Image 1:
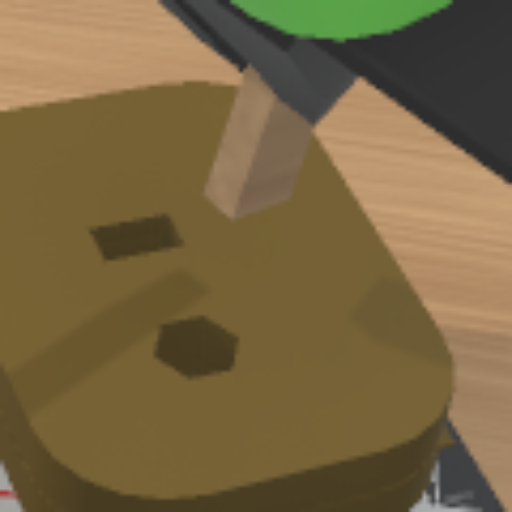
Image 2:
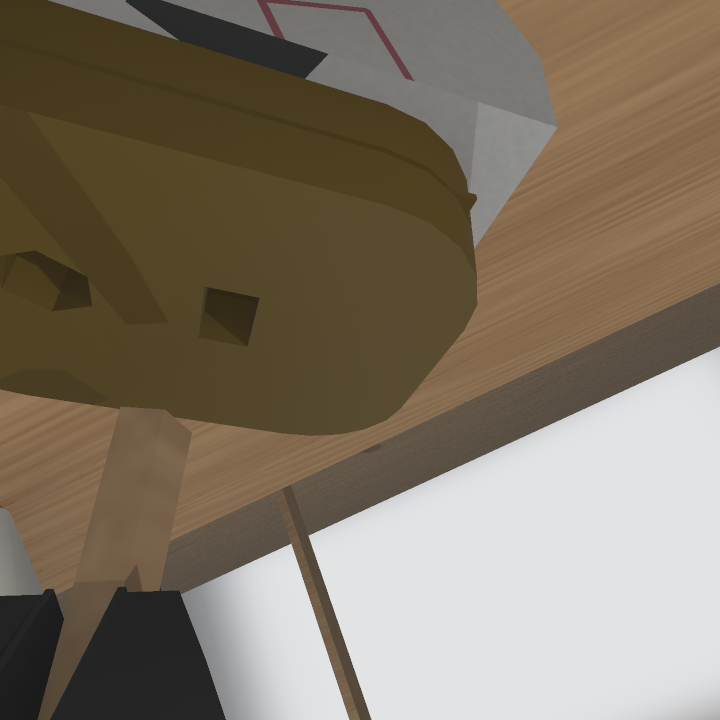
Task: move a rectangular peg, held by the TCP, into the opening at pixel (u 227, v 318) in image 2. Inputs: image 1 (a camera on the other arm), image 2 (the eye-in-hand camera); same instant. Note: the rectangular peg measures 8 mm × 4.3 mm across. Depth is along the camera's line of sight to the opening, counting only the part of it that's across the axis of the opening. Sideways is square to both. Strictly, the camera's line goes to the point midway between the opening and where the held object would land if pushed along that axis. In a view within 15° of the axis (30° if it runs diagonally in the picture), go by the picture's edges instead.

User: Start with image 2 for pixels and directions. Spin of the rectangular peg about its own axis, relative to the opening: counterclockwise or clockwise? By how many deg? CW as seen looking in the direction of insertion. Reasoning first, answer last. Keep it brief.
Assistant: Across its tip, its midline runs from (137,419) to (179,421)
Matched to the opening, that would run from (135,417) to (180,423)
So it's rolled about 19° counterclockwise
Final answer: 19° counterclockwise
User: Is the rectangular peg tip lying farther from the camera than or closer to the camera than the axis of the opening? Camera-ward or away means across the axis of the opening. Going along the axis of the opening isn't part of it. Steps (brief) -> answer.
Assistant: Image 2: tip at (158,420), opening at (227,318)
Image 1: tip at (246,196), opening at (137,237)
Let g be the gap along the axis, d the offset away from image 2's camera, and s the offset to the right in image 2
s ≈ -4.3 mm
In image 2 it looks 11.4 mm out along the axis: 0.82 g + 0.57 d + 0.03 s = 11.4
In image 1 it looks 10.3 mm across the axis (right is positive): 0.93 d - 0.37 s = 10.3
Solving: g = 7.6 mm, d = 9.4 mm
Final answer: farther
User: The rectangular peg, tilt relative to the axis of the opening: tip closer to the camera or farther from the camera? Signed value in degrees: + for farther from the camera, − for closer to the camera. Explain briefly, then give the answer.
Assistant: If it were straight, the rectangular peg would be seen about 66° from end-on
It's seen about 76° from end-on
Its rear end leans 76 - 66 = 10° farther from the camera, so its tip points closer to the camera
Final answer: -10
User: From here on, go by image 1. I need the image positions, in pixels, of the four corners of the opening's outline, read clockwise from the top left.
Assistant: (88,229), (167,213), (185,245), (105,261)
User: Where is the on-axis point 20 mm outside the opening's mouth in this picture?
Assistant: (153,85)
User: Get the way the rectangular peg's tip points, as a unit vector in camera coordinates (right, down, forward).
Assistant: [-0.32, 0.75, 0.58]
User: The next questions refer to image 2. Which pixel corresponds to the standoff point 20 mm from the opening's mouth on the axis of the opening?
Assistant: (186,525)
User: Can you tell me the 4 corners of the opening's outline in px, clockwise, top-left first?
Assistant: (204,286), (259,297), (247,346), (198,337)
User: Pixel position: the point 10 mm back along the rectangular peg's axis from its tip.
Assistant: (134,522)
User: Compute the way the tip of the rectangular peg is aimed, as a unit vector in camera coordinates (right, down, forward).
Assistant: [0.08, -0.92, 0.39]
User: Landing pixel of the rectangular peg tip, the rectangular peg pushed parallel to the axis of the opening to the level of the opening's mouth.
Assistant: (173,357)
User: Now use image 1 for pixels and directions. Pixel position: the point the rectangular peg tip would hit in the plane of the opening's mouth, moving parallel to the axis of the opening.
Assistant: (238,251)
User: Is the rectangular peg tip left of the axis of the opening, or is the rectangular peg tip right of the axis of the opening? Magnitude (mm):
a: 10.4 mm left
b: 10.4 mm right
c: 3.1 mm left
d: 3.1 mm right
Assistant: b
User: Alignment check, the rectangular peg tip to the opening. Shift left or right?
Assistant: left
